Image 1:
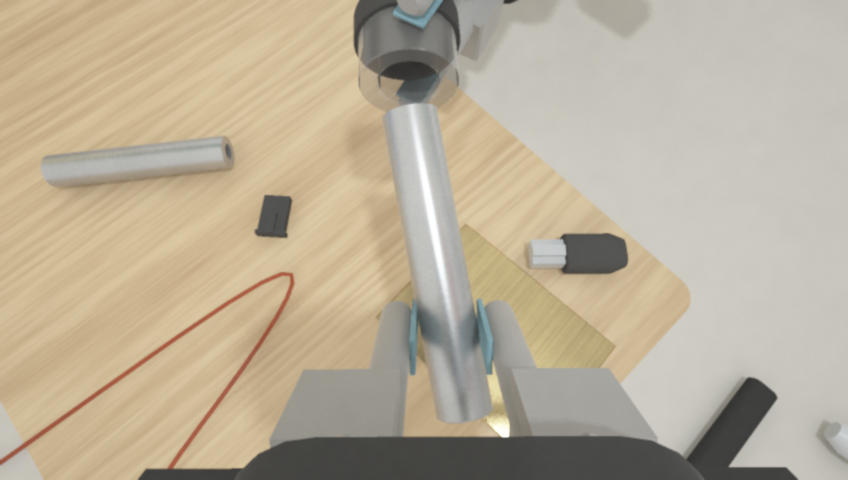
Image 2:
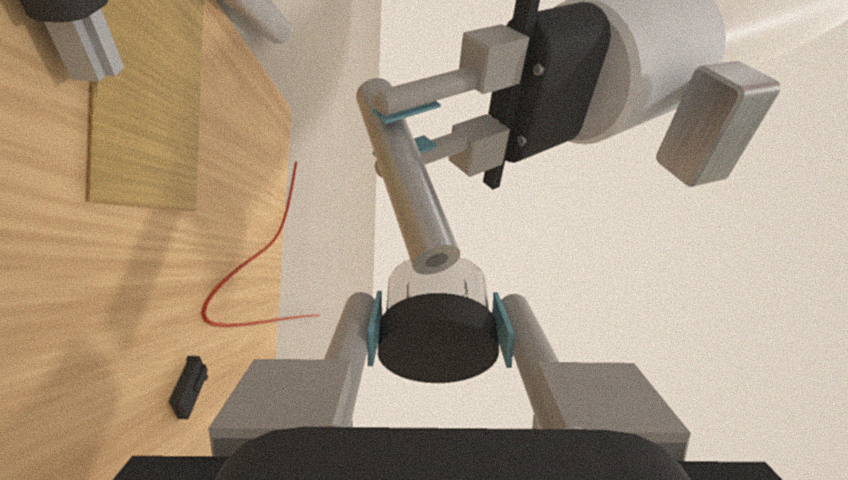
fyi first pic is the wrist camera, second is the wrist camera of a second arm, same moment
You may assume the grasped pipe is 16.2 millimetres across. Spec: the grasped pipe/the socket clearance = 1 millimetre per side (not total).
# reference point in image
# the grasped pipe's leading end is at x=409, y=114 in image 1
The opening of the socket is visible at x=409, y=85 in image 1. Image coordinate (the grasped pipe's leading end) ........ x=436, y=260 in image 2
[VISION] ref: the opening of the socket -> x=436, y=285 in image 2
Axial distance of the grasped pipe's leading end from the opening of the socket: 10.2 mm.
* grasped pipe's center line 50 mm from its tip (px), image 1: x=441, y=284
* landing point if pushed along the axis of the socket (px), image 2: x=437, y=285
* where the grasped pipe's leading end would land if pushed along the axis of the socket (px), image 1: x=408, y=85
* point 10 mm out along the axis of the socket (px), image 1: x=410, y=113
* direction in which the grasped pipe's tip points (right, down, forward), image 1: [-0.18, -0.98, 0.05]
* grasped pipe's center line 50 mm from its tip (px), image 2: x=396, y=153

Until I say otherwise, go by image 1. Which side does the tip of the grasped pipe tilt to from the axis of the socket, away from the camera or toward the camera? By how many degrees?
toward, 18°
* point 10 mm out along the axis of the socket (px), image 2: x=436, y=260

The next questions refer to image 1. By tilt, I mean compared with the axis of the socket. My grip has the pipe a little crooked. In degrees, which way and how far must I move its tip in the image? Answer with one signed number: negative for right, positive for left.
-8°

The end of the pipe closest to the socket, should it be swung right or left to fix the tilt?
It should be swung right.

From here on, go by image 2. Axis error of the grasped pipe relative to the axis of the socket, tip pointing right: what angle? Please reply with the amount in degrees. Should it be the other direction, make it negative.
17

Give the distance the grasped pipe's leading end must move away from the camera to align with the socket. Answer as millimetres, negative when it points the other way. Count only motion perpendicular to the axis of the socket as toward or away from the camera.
-0.2

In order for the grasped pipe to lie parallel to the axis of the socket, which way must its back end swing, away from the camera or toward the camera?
away

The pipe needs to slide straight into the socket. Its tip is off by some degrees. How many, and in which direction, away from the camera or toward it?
9 degrees, away from the camera.
